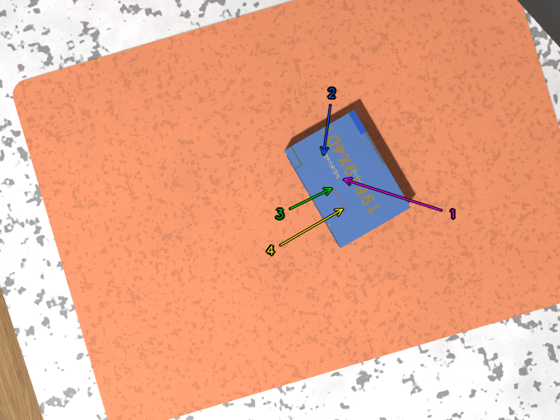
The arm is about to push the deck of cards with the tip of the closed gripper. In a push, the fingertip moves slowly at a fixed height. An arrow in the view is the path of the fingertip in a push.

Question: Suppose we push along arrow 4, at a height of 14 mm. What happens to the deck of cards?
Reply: It slides, and turns counterclockwise by about 20° (seen from above).
